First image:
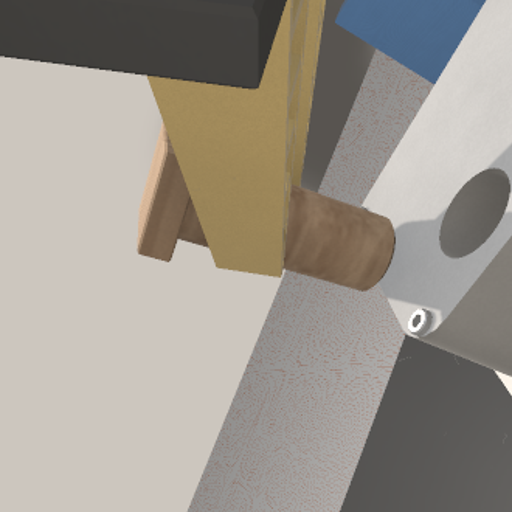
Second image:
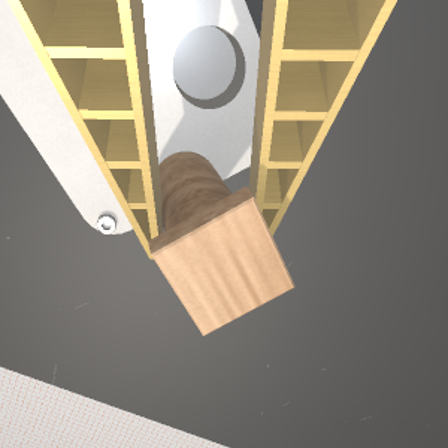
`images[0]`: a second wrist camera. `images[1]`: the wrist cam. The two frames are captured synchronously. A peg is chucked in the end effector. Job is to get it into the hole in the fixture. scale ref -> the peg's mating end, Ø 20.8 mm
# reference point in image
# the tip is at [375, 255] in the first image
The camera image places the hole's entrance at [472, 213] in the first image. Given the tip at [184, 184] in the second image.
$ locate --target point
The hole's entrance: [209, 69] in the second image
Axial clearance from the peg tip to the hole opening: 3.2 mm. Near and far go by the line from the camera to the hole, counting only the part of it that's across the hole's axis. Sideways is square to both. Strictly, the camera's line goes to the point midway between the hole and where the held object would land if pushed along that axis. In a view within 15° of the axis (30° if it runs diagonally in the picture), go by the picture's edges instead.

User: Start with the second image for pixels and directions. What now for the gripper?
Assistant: Tilt the peg's tail end 6° left and 3° up in the image, pivoting on its tip. Move the peg 8.4 mm right and 31.4 mm up in the image. Then slide it straight in.
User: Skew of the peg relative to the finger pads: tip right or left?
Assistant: left
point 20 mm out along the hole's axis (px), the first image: [399, 175]
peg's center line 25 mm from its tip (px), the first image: [293, 229]
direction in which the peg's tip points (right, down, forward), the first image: [0.91, 0.20, 0.37]
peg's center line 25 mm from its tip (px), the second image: [198, 213]
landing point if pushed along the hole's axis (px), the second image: [184, 182]
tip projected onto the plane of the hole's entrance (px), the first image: [385, 259]
